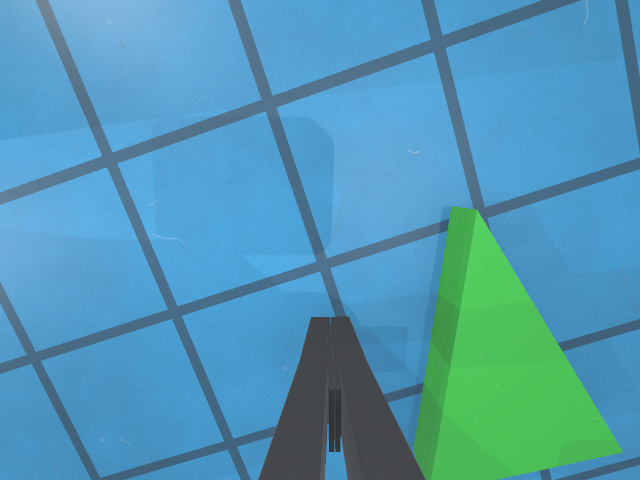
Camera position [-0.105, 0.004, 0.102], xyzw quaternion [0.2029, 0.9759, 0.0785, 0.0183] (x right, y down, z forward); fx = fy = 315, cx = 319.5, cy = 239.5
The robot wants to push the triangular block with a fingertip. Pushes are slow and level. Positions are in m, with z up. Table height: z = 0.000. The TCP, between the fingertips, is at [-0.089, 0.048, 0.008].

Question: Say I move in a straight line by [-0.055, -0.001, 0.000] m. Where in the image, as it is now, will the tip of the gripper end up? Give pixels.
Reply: [492, 269]

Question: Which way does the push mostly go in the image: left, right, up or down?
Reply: right

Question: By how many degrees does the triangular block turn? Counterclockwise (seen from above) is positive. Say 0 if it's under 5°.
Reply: -25
